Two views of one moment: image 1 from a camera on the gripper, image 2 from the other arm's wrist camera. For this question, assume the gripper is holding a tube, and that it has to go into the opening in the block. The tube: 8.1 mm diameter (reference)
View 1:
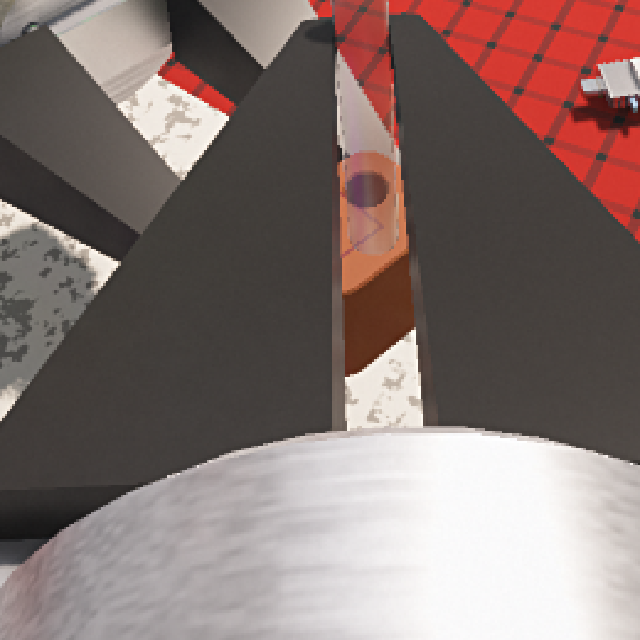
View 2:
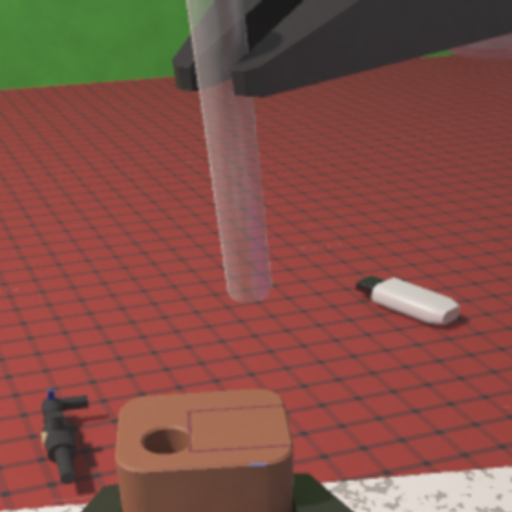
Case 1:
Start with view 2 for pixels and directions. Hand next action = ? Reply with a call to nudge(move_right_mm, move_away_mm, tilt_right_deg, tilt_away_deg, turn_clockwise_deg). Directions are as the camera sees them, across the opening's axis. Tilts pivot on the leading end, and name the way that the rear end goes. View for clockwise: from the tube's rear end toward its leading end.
nudge(-16.5, -21.6, 6, 7, 0)
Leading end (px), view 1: [374, 239]
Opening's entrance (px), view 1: [365, 189]
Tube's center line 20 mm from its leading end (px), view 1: [368, 139]
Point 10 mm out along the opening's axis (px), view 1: [363, 152]
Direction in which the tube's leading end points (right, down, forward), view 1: [0.07, 0.86, 0.50]
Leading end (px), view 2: [250, 292]
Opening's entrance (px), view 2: [166, 439]
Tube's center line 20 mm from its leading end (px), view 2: [237, 188]
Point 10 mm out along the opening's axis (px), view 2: [162, 390]
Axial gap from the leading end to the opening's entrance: 17.4 mm
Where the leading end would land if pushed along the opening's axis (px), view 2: [251, 374]
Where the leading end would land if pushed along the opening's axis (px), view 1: [377, 305]
